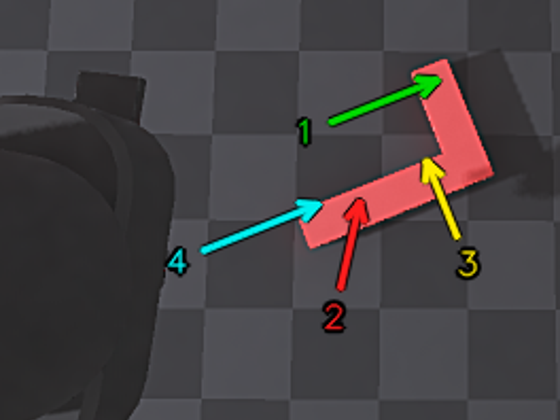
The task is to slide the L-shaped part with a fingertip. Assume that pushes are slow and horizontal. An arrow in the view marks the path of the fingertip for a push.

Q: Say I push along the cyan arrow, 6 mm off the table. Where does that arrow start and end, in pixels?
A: From (203, 250) to (317, 204)

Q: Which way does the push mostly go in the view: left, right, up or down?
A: right

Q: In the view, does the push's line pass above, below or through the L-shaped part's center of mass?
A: Through it

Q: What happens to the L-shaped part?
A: It slides along with almost no turn.
